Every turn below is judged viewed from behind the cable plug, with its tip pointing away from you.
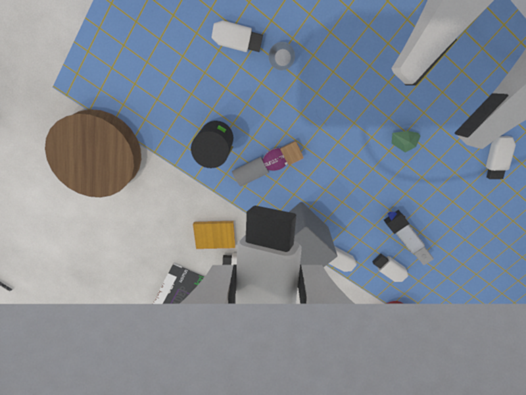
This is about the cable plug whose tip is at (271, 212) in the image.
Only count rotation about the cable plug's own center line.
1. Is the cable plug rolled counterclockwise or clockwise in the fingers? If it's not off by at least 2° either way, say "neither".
counterclockwise
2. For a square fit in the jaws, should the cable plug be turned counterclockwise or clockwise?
clockwise
